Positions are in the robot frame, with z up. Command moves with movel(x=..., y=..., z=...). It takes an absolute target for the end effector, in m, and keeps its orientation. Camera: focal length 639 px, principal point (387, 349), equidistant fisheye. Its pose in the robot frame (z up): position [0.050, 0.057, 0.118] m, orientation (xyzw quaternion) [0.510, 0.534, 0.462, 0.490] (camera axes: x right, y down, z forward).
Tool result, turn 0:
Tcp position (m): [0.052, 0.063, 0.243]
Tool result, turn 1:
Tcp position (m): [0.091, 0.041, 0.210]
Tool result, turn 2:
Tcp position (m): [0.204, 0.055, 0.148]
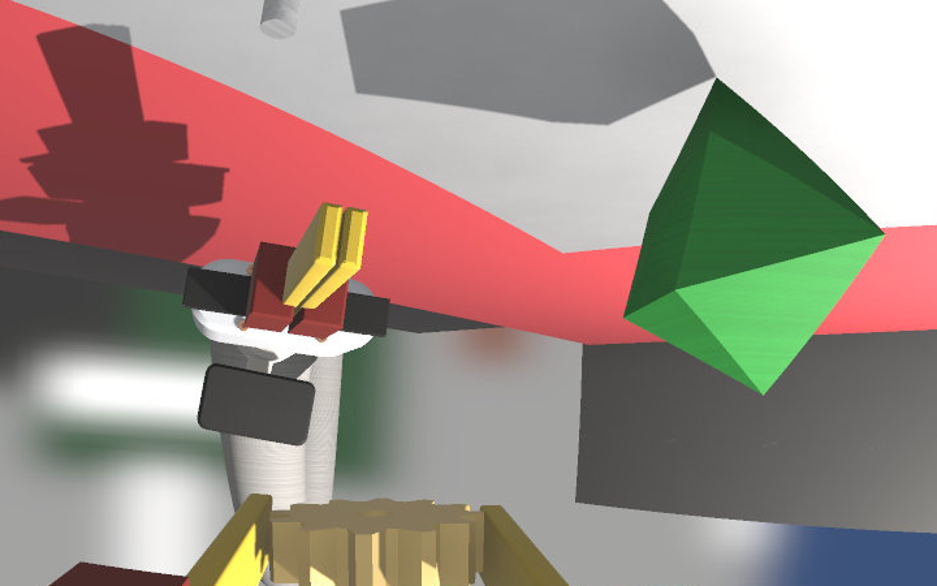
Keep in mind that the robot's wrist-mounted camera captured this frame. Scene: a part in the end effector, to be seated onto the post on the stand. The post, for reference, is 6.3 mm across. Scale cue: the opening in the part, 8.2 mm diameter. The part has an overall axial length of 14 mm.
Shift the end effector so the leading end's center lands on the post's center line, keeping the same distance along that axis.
movel(x=0.150, y=0.035, z=0.148)
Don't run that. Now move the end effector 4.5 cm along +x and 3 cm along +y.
movel(x=0.249, y=0.085, z=0.148)
